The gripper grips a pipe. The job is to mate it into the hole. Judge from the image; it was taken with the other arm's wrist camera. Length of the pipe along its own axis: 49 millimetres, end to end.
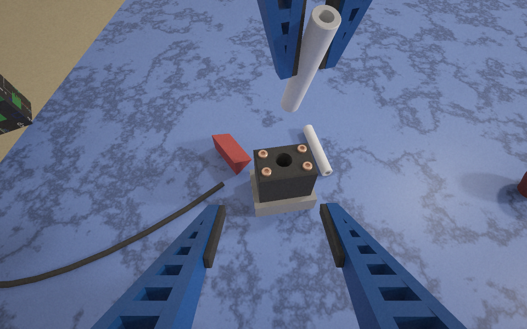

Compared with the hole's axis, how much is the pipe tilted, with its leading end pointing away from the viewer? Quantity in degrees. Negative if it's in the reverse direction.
16.0
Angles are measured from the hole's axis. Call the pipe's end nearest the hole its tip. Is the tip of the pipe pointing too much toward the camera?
No
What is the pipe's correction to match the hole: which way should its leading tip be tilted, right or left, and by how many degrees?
Right, 9.0 degrees
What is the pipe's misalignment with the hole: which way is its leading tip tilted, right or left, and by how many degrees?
Left, 9.0 degrees
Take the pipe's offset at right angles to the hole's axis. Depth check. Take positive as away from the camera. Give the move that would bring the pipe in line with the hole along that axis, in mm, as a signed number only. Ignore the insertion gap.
-4.2
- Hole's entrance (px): (283, 159)
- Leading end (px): (289, 103)
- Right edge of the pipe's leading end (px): (298, 105)
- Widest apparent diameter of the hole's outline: 17 px
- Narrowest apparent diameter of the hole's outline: 14 px
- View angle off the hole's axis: 34.4°
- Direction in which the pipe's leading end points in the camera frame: [-0.11, 0.27, 0.96]
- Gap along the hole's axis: 41.7 mm
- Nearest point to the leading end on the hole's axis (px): (289, 110)
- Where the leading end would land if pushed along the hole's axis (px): (284, 154)
